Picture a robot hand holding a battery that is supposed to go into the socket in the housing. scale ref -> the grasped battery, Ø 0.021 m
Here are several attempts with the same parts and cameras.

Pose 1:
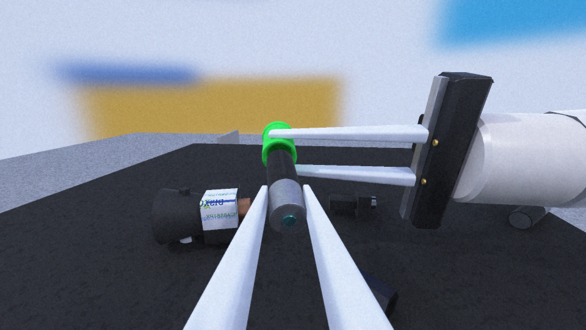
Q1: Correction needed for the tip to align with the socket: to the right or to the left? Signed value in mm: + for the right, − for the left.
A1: 0

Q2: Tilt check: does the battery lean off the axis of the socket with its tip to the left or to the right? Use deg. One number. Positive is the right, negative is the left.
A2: -3

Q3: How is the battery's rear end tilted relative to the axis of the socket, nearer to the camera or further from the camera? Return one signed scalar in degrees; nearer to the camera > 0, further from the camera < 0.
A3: 0

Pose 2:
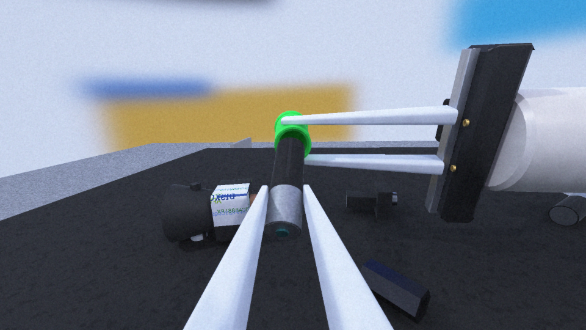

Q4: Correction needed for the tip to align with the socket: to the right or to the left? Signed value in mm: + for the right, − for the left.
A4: 2

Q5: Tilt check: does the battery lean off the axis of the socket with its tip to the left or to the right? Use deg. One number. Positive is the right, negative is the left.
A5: 7

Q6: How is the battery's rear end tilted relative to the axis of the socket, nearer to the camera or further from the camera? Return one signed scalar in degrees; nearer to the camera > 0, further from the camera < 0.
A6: -19

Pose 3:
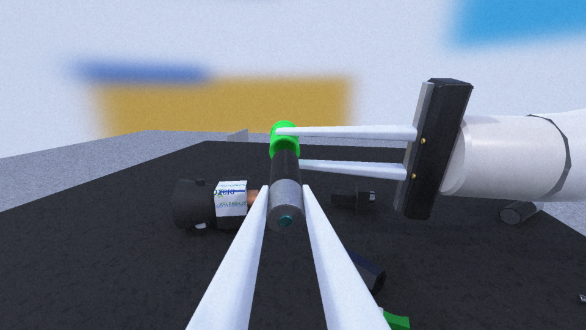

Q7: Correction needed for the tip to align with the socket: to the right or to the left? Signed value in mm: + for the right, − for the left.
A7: 0

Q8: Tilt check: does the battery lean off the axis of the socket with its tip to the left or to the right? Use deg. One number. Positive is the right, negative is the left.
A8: 0

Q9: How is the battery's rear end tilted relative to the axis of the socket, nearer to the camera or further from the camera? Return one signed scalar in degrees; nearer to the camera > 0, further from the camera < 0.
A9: 0

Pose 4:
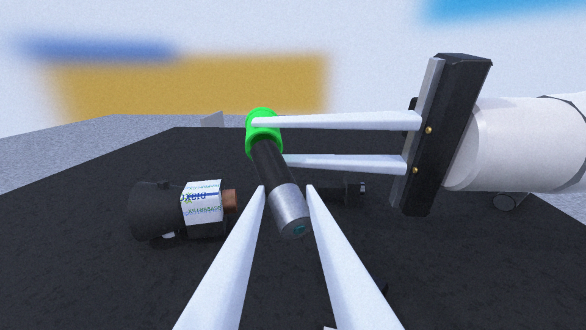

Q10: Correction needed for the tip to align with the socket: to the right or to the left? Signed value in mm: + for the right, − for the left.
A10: 0

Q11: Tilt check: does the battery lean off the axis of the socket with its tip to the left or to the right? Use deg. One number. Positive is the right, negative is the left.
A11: -14

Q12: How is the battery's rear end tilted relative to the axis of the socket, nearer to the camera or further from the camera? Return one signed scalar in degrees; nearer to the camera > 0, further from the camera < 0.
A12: -12

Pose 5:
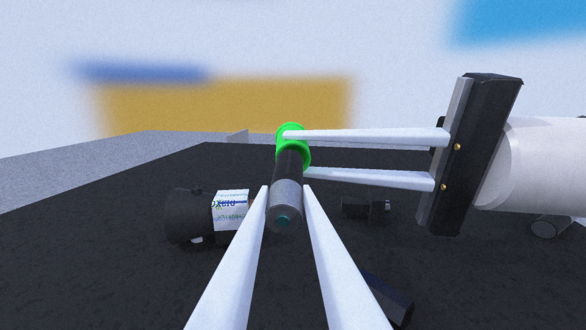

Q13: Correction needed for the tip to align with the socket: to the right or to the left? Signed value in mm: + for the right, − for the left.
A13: 3

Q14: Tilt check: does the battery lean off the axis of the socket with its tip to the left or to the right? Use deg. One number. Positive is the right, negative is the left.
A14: 4

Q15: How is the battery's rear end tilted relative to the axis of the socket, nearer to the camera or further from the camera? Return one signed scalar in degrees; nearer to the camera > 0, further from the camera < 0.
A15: 0

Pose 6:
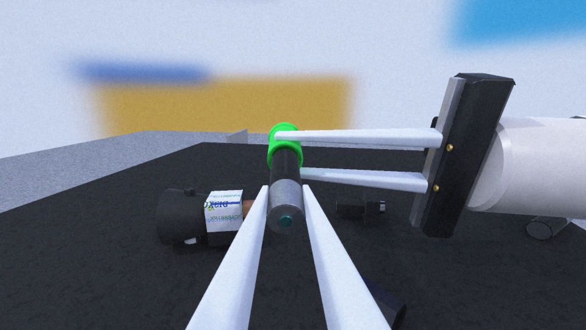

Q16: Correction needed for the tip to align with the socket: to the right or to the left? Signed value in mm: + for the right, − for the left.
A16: 0

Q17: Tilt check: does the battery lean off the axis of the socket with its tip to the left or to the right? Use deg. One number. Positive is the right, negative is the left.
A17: 0

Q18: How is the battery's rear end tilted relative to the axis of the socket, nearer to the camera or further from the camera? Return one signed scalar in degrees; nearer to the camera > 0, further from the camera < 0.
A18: 0

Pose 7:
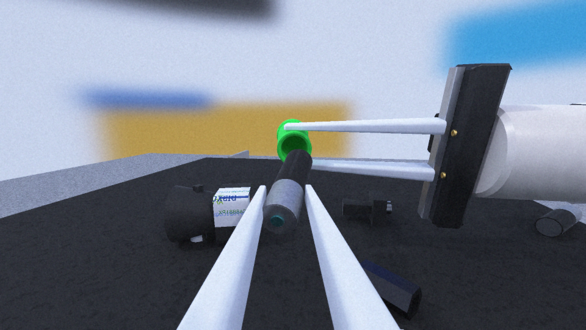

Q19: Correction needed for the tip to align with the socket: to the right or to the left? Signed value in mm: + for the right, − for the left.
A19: -2

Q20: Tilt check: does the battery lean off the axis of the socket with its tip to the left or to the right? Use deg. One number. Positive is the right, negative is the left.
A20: 14

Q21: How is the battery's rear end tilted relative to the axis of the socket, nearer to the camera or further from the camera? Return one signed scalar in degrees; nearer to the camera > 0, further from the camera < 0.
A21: -4

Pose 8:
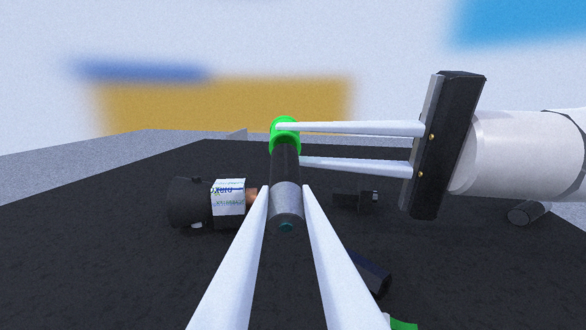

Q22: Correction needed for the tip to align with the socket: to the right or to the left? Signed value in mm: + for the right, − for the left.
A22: 0

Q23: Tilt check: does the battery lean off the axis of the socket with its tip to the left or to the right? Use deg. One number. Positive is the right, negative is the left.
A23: 0

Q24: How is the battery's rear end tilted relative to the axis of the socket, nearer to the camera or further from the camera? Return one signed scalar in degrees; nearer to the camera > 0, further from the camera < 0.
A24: -8
